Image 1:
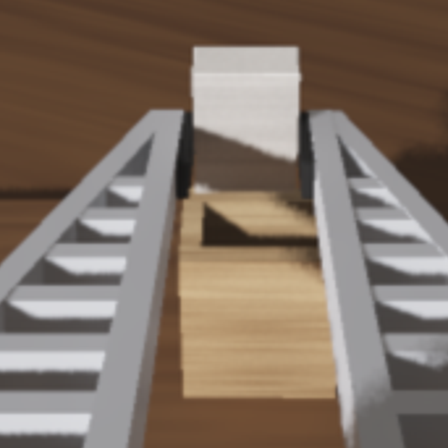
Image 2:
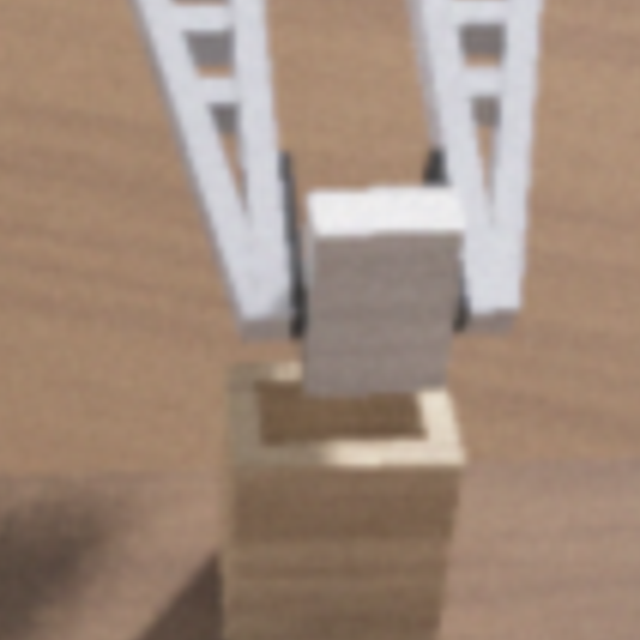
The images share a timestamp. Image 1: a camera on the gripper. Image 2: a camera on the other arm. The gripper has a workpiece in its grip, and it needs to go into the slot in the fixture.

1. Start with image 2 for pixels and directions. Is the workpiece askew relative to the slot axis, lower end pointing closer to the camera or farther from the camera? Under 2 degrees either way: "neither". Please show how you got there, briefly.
If it were straight, the workpiece would be seen about 48° from end-on
It's seen about 48° from end-on
Its back end leans 48 - 48 = 0°
Final answer: neither

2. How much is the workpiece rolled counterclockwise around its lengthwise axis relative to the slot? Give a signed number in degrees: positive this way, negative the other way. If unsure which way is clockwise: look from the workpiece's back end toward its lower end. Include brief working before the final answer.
Across its lower end, its midline runs from [301, 375] to [439, 371]
Matched to the slot, that would run from [301, 375] to [439, 371]
So it's rolled about 0°
Final answer: 0
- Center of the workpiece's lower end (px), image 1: [245, 178]
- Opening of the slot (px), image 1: [261, 223]
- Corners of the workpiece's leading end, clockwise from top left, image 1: [197, 163], [293, 164], [295, 193], [195, 193]
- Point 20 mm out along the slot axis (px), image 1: [263, 115]
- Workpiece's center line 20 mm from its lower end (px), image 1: [246, 64]
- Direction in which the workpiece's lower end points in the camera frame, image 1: [-0.02, 0.83, 0.56]
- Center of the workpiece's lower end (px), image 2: [370, 373]
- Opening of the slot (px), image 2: [340, 410]
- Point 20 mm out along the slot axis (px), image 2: [352, 262]
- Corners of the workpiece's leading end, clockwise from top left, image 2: [298, 354], [434, 350], [444, 392], [305, 396]
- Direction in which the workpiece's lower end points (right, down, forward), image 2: [0.01, 0.80, 0.60]
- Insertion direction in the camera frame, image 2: [0.01, 0.80, 0.60]
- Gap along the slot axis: 7.0 mm
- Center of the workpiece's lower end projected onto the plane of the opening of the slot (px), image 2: [365, 423]
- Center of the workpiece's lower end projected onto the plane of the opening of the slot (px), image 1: [245, 214]

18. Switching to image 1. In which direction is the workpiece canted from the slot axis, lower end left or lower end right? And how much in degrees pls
0 degrees
